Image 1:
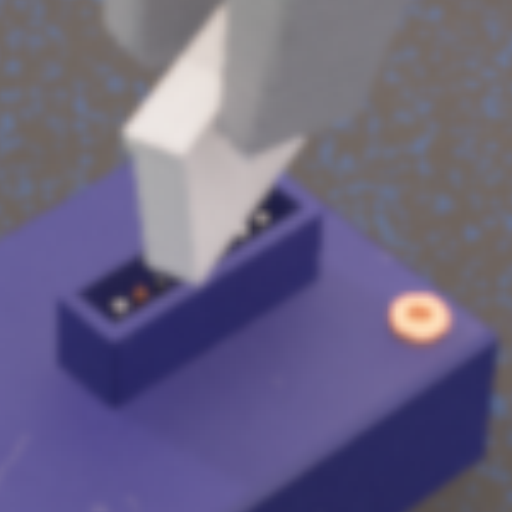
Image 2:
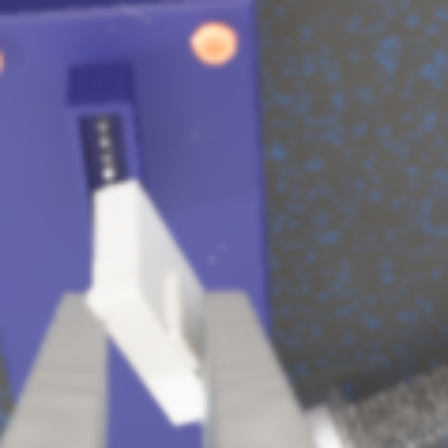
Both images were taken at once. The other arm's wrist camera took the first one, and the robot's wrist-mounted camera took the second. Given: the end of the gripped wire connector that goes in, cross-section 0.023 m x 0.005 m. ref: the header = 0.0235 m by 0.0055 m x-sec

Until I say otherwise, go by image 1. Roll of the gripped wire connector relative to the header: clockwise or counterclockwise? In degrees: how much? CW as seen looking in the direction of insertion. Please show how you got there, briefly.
Across its leading end, its midline runs from (213, 178) to (263, 197)
Matched to the header, that would run from (219, 173) to (257, 202)
So it's rolled about 18° counterclockwise
=> 18 degrees counterclockwise

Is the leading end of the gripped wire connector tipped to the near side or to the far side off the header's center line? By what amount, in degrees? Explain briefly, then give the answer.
If it were straight, the gripped wire connector would be seen about 47° from end-on
It's seen about 42° from end-on
Its tail end leans 47 - 42 = 5° to the near side, so its leading end points to the far side
=> 5 degrees to the far side

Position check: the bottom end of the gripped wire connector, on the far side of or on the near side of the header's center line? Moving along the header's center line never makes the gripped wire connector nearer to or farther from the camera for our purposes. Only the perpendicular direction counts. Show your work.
Image 1: leading end at (238, 188), header at (192, 249)
Image 2: leading end at (154, 246), header at (109, 188)
Let g be the gap along the axis, d the offset away from image 1's camera, and s the offset to the right in image 1
s ≈ 3.9 mm
In image 1 it looks 5.5 mm out along the axis: 0.72 g + 0.7 d - 0.01 s = 5.5
In image 2 it looks 6.8 mm out along the axis: 0.62 g - 0.47 d - 0.63 s = 6.8
Solving: g = 11.8 mm, d = -4.2 mm
=> near side

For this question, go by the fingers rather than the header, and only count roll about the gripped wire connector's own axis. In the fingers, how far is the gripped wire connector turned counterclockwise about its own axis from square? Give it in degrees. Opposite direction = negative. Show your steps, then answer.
Across its leading end, its midline runs from (213, 178) to (263, 197)
Square in the fingers, that would run from (221, 172) to (255, 204)
So it's rolled about 23° counterclockwise
=> 23

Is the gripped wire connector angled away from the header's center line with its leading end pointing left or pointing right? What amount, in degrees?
5 degrees right
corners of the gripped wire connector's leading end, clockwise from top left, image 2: (96, 190), (136, 178), (208, 296), (171, 307)
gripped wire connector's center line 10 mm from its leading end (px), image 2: (156, 310)
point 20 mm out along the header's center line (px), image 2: (106, 296)
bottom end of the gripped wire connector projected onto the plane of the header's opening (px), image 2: (153, 185)
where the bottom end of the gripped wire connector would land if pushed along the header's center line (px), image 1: (234, 282)
